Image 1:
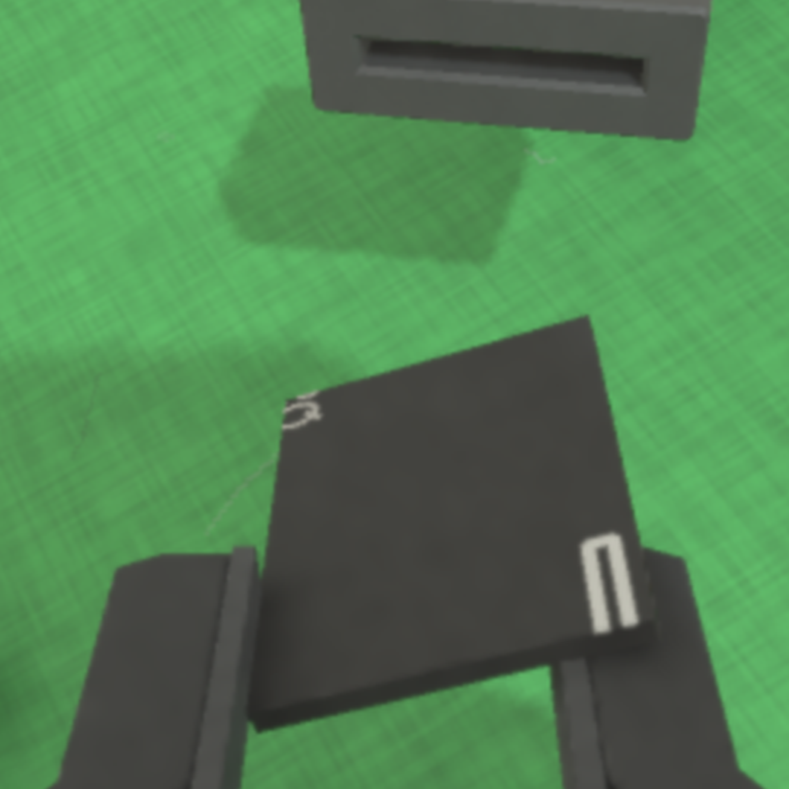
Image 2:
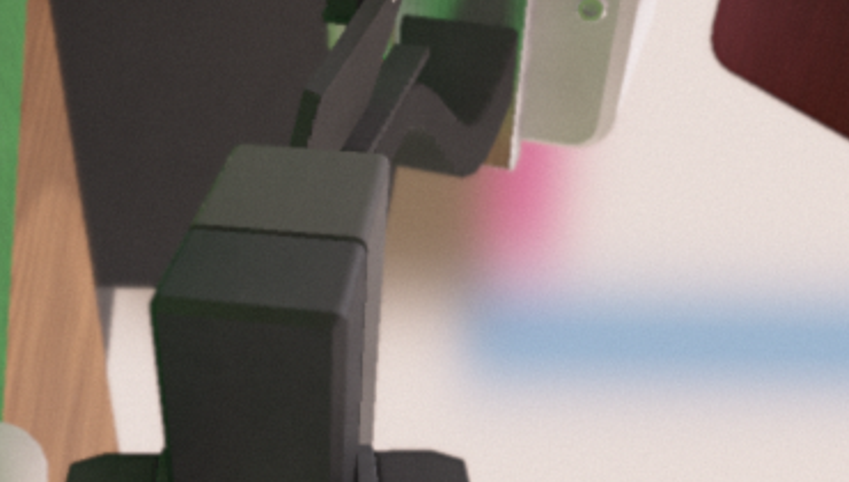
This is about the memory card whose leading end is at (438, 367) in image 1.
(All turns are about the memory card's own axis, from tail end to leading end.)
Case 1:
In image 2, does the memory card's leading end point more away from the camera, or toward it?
toward
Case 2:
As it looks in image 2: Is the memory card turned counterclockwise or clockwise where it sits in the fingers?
clockwise
